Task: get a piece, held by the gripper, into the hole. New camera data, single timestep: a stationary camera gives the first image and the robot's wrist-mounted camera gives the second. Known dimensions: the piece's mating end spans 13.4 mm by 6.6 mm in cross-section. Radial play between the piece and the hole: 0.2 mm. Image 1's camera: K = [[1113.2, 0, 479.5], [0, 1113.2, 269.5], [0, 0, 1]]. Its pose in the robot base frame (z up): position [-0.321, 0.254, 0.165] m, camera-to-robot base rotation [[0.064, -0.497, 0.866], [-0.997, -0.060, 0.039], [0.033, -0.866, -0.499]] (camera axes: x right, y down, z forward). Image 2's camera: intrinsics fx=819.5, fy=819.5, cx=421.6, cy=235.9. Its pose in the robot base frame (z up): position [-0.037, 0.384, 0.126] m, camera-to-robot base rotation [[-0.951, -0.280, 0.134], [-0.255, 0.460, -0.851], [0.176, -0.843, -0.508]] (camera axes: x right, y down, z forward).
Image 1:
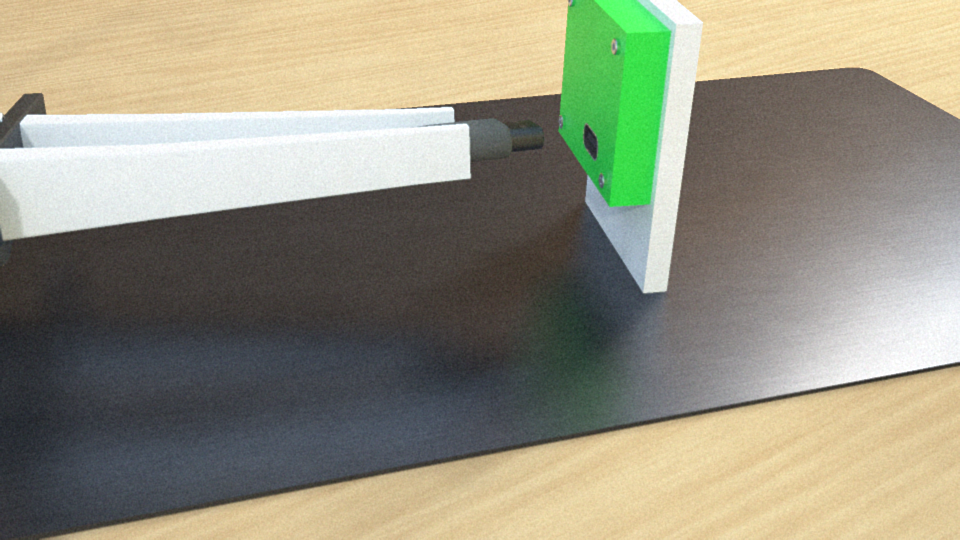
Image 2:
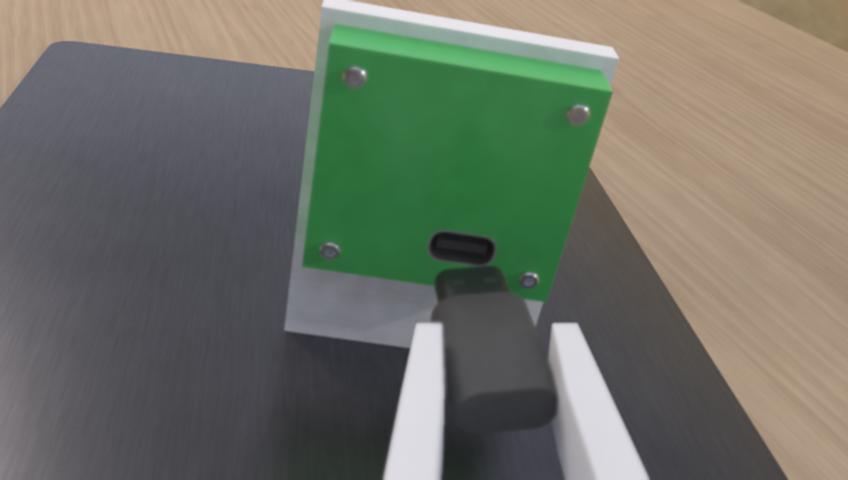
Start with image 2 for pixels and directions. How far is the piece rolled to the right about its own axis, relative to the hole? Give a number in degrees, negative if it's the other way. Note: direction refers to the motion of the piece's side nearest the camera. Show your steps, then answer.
Across its leading end, its midline runs from (434, 283) to (503, 278)
Matched to the hole, that would run from (434, 278) to (502, 283)
So it's rolled about 10° to the left
Answer: -10
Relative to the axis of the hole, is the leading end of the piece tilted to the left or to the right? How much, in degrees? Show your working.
Leading end at (468, 280)
30 mm back along its center line: (501, 388)
If it were straight, that would be at (478, 386)
The difference has a component of 22.4 px to the right
At about 6.25 px/mm, that's 22.4 / 6.25 = 3.6 mm
Its back end leans asin(3.6 / 30) = 7° that way, so its leading end points to the left
Answer: 7 degrees left
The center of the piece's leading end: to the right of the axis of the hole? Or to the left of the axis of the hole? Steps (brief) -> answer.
Leading end at (468, 280), hole at (462, 248)
Gap along the axis ≈ 16.6 mm
Pushed straight in, it lands at (464, 235)
Its miss has a component of 3.7 px to the right
Scale that way ≈ 4.77 px/mm
Offset = 3.7 / 4.77 = 0.8 mm
Answer: right
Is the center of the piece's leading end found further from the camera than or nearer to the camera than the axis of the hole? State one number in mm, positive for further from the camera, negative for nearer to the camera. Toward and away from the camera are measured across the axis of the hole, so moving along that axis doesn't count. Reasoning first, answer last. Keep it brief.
Image 2: leading end at (468, 280), hole at (462, 248)
Image 1: leading end at (535, 134), hole at (590, 141)
Let g be the gap along the axis, d the offset away from image 2's camera, and s the offset to the right in image 2
s ≈ 0.8 mm
In image 2 it looks 6.2 mm out along the axis: 0.53 g + 0.85 d = 6.2
In image 1 it looks 15.6 mm out along the axis: 0.96 g + 0.04 d - 0.29 s = 15.6
Solving: g = 16.6 mm, d = -3.1 mm
Answer: -3.1
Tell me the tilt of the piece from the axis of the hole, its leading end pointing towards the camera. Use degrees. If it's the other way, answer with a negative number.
2
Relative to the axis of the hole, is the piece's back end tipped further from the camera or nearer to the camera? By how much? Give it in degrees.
2 degrees further
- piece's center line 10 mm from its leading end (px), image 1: (502, 137)
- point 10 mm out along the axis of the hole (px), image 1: (557, 143)
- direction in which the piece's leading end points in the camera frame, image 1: [0.95, -0.13, 0.29]
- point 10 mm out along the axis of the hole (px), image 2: (464, 275)
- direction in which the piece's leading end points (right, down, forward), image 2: [-0.13, -0.53, 0.84]
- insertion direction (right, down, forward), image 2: [0.00, -0.52, 0.86]
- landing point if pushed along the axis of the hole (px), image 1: (591, 131)
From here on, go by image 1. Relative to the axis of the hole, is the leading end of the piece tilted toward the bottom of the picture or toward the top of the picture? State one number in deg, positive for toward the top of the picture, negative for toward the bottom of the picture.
3
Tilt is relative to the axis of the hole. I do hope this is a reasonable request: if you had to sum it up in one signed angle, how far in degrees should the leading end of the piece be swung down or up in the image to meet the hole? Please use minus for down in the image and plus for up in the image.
-3°
